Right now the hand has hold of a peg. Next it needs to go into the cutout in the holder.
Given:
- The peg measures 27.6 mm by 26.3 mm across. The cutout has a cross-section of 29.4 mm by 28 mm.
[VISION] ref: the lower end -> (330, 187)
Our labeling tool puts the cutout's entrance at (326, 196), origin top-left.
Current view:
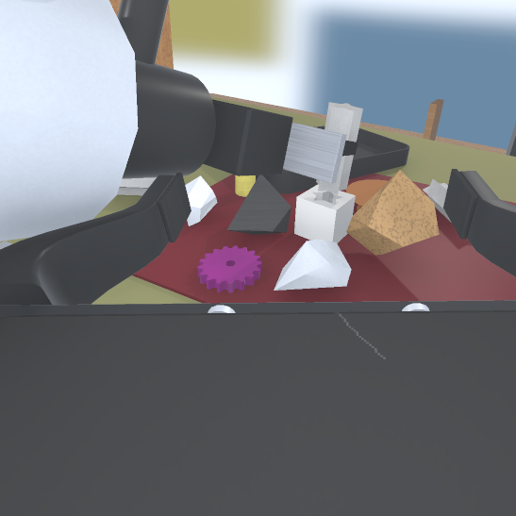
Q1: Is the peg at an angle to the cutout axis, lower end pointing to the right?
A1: No

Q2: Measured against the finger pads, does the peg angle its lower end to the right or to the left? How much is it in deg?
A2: 3.9° left

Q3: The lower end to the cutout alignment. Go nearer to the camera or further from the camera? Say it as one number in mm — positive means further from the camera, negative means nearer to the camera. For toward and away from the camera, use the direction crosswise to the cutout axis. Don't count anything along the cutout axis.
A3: 1
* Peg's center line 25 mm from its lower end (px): (335, 160)
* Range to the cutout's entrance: 30.0 cm
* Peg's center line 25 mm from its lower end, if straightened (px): (333, 160)
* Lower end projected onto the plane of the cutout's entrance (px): (329, 197)
